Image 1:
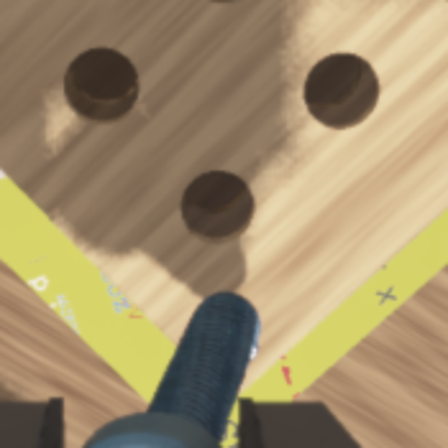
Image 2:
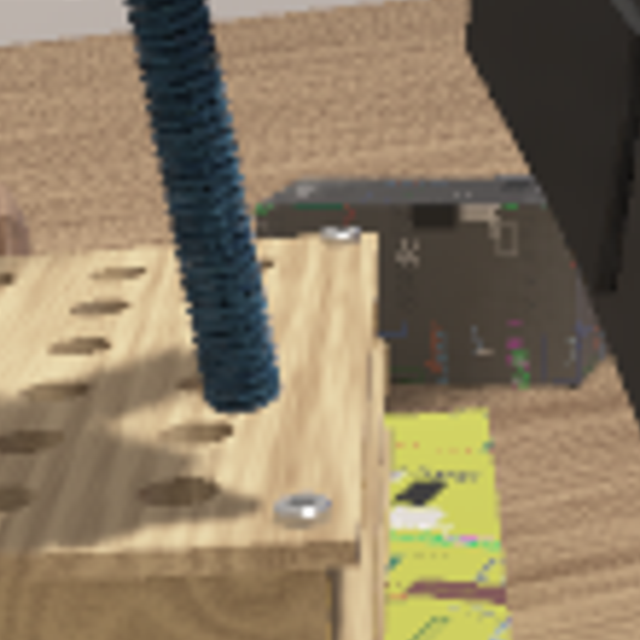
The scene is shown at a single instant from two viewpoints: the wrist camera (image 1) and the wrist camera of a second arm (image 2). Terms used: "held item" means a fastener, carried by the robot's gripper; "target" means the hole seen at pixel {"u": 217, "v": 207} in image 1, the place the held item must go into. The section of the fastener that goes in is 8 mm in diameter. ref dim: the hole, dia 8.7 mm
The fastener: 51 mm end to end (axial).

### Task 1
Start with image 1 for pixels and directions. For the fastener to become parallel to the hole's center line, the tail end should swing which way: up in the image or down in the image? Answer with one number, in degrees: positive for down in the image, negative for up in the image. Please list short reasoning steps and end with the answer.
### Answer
Tip at (226, 323)
30 mm back along its center line: (184, 425)
If it were straight, that would be at (240, 407)
The difference has a component of 18.9 px down in the image
At about 9.89 px/mm, that's 18.9 / 9.89 = 1.9 mm
Its tail end leans asin(1.9 / 30) = 4° that way, so its tip points up in the image
So: -4

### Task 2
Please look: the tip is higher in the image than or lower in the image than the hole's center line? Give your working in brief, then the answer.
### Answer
Tip at (226, 323), hole at (217, 207)
Gap along the axis ≈ 12.1 mm
Pushed straight in, it lands at (222, 296)
Its miss has a component of 88.6 px down in the image
Scale that way ≈ 8.29 px/mm
Offset = 88.6 / 8.29 = 10.7 mm
So: Lower

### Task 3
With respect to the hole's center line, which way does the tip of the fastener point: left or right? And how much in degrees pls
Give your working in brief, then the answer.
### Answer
Tip at (226, 323)
30 mm back along its center line: (184, 425)
If it were straight, that would be at (240, 407)
The difference has a component of 56.3 px left
At about 10.51 px/mm, that's 56.3 / 10.51 = 5.4 mm
Its tail end leans asin(5.4 / 30) = 10° that way, so its tip points right
So: Right, 10 degrees
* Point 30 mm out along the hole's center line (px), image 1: (229, 268)
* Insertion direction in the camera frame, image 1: [0.00, -0.36, 0.93]
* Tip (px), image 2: (244, 397)
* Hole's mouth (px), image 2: (179, 492)
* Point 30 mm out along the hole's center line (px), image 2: (153, 211)
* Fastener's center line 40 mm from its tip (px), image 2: (168, 14)
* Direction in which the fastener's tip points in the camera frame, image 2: [0.22, 0.95, 0.23]
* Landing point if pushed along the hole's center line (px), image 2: (253, 511)
